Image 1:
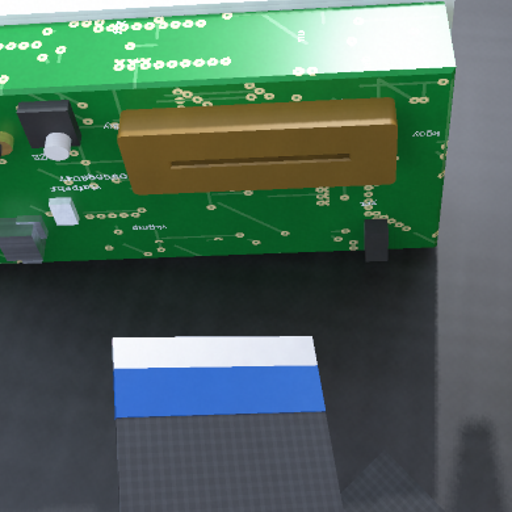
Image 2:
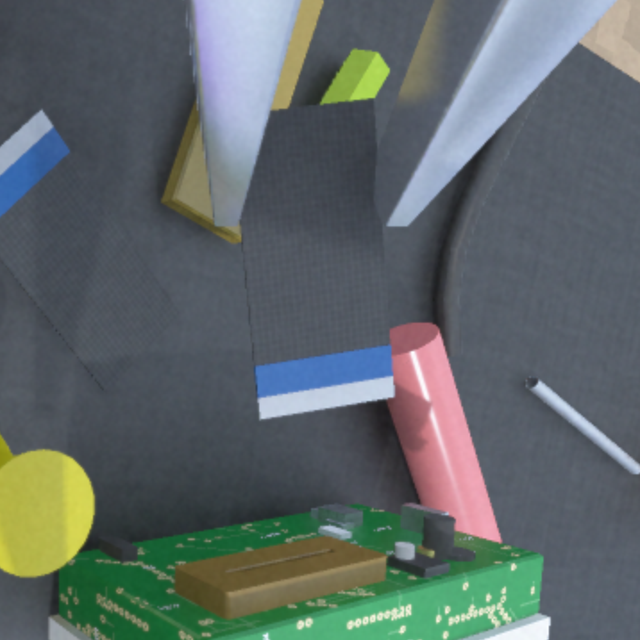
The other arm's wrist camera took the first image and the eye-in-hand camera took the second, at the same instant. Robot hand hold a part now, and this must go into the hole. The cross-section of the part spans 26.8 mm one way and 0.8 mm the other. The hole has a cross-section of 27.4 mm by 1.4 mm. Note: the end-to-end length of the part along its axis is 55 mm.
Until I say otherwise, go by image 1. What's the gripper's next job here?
Tilt the part's back end 8.0° left, pivoting on its leading end. Twist it 20.9° counterclockwise, as seen from its back end. Move the part 5.9 mm right and 3.5 mm to the far side. Then slide it straight in.

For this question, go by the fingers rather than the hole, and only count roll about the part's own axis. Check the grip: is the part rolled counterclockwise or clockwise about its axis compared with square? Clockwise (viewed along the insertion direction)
Counterclockwise
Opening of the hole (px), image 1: (259, 161)
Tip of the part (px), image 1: (214, 338)
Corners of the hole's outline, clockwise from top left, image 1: (170, 162), (349, 154), (349, 159), (171, 167)
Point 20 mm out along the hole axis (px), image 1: (259, 279)
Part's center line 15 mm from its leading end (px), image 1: (228, 457)
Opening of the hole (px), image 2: (283, 560)
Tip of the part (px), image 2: (327, 407)
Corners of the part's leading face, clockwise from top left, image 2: (260, 418), (390, 396), (392, 397), (262, 419)
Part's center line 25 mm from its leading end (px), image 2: (316, 274)
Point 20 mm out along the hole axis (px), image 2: (287, 460)
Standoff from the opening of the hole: 30.4 mm
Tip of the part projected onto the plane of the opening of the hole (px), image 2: (319, 562)
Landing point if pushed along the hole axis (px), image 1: (221, 147)

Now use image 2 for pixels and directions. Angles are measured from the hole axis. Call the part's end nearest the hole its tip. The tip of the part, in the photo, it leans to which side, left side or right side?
right
